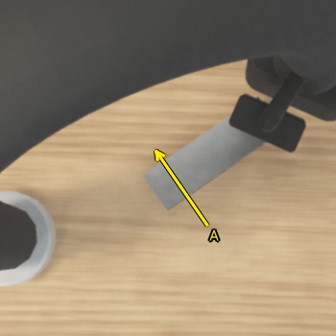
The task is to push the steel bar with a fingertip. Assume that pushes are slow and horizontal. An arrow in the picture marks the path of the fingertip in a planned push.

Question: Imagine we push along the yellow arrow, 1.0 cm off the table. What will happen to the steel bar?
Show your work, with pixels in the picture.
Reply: The push goes from [206, 224] to [156, 151].
In the picture, it goes mostly up.
The center of mass is at [213, 153].
The push's line passes left of the center of mass.
Pushing up, left of the center of mass, turns it clockwise.
Answer: It slides, and turns clockwise by about 40° (seen from above).
